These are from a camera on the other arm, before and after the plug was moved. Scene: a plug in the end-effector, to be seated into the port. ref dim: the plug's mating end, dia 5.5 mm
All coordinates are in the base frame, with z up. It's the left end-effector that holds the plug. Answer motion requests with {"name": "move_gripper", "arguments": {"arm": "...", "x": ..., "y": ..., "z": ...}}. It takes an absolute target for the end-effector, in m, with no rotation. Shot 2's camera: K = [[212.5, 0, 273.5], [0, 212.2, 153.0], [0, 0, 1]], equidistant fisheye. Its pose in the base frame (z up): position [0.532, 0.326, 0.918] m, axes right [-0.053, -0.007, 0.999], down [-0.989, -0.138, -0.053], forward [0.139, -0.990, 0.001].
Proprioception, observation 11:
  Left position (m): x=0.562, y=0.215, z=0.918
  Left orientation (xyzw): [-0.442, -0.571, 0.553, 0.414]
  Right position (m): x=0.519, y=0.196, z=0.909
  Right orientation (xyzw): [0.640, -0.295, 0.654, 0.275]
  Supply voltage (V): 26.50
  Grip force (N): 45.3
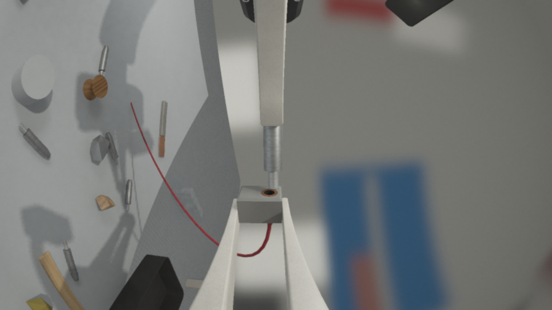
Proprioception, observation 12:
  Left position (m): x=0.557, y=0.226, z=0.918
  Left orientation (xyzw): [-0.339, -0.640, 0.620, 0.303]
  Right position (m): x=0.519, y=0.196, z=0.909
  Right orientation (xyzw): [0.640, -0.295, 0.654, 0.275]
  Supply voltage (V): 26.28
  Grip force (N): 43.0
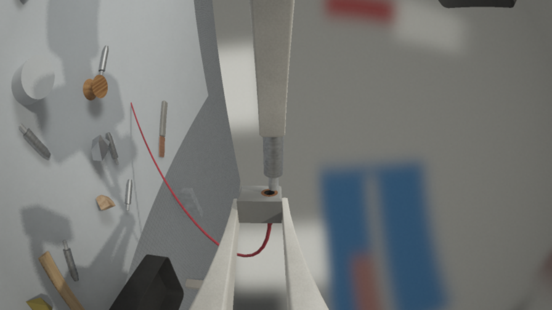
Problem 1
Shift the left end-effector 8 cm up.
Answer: {"name": "move_gripper", "arguments": {"arm": "left", "x": 0.557, "y": 0.226, "z": 0.998}}

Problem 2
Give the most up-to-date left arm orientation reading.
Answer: [-0.339, -0.640, 0.620, 0.303]
